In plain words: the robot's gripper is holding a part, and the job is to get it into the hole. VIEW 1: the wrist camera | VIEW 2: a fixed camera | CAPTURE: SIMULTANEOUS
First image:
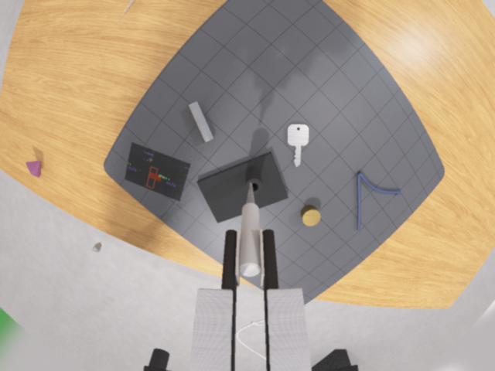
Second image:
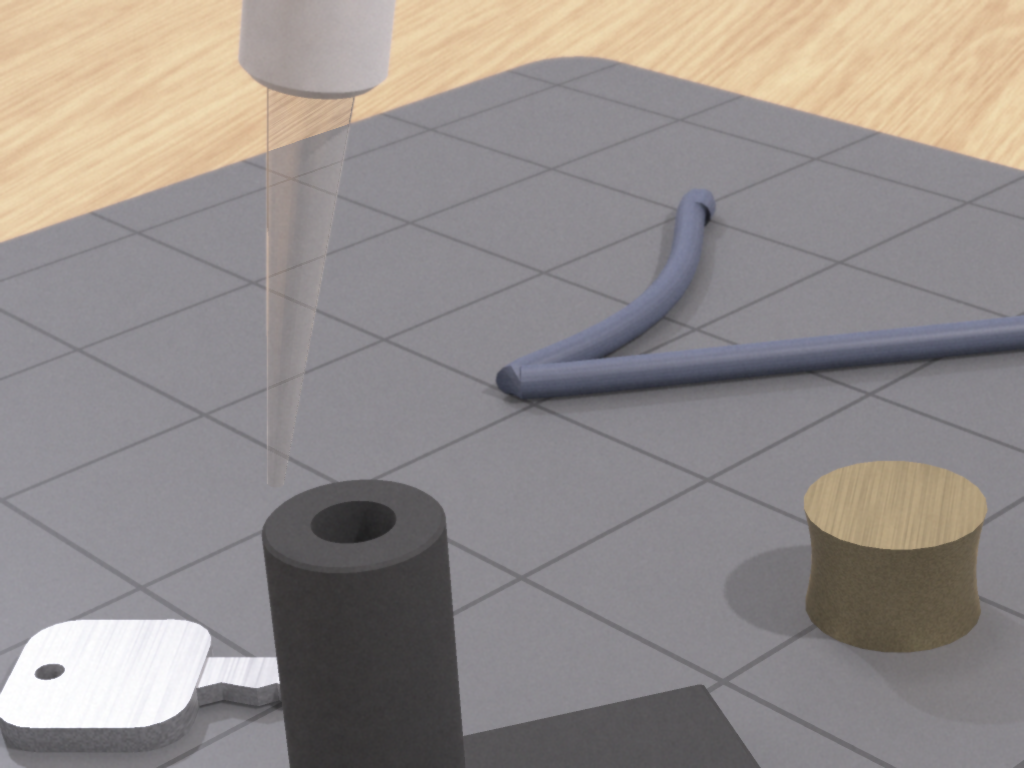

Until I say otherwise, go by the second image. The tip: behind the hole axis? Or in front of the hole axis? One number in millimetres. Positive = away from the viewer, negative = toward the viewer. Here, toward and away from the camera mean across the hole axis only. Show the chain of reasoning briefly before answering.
The second image: tip at [275, 483], hole at [353, 521]
The first image: tip at [250, 183], hole at [254, 187]
Let g be the gap along the axis, d the offset away from the second image's camera, and s the offset to the right in the second image
s ≈ -7.0 mm
In the second image it looks 4.4 mm out along the axis: 0.87 g + 0.49 d + 0.01 s = 4.4
In the first image it looks -2.8 mm across the axis (right is positive): 0.98 d + 0.18 s = -2.8
Solving: g = 6.0 mm, d = -1.6 mm
Answer: -1.6
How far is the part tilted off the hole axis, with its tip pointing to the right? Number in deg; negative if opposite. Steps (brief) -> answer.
Tip at [275, 483]
30 mm back along its center line: [301, 191]
If it were straight, that would be at [240, 186]
The difference has a component of 60.3 px to the right
At about 11.35 px/mm, that's 60.3 / 11.35 = 5.3 mm
Its tail end leans asin(5.3 / 30) = 10° that way, so its tip points to the left
Answer: -10
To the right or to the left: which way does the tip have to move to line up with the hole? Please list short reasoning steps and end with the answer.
Tip at [275, 483], hole at [353, 521]
Gap along the axis ≈ 6.0 mm
Pushed straight in, it lands at [281, 538]
Its miss has a component of 73.1 px to the left
Scale that way ≈ 10.43 px/mm
Offset = 73.1 / 10.43 = 7.0 mm
Answer: Right
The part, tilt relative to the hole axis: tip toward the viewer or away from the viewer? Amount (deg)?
3° away
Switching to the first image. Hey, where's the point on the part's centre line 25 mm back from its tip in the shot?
[250, 197]
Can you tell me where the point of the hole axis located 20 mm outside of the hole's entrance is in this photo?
[254, 195]
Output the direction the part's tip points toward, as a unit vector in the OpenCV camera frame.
[0.00, -0.51, 0.86]
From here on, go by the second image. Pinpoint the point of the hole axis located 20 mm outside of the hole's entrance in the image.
[334, 334]
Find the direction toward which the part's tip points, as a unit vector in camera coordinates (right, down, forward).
[-0.13, 0.88, 0.46]
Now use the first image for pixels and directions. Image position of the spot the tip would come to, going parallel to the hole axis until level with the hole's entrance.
[250, 180]
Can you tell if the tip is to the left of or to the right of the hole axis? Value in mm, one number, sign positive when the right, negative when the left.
-3.0
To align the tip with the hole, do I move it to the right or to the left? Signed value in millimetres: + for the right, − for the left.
3.0
